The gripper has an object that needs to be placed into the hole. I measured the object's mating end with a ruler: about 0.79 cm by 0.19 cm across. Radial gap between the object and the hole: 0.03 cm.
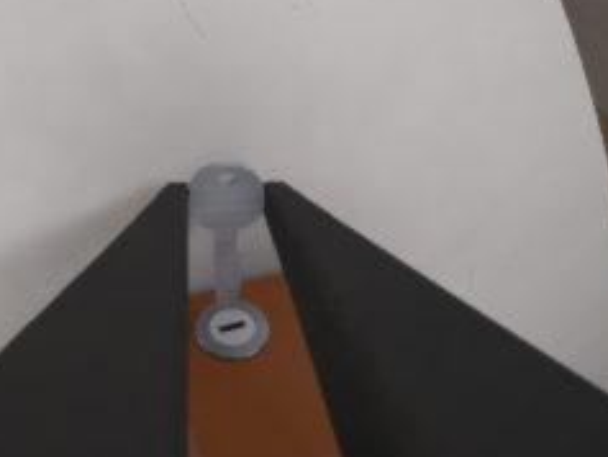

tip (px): (230, 307)
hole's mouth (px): (232, 326)
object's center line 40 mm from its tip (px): (226, 188)
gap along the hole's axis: 10.6 mm
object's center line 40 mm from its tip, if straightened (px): (235, 207)
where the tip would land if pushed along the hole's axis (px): (229, 328)

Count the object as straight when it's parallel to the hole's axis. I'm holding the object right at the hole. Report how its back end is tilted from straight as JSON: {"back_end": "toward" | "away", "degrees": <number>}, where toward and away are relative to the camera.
{"back_end": "away", "degrees": 11.0}

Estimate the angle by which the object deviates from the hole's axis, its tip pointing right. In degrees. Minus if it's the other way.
3.6

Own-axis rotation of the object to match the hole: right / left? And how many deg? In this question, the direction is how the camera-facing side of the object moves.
Unclear from this view: probably between 9.0 degrees left and 20.0 degrees right. A closer look or another angle would help.
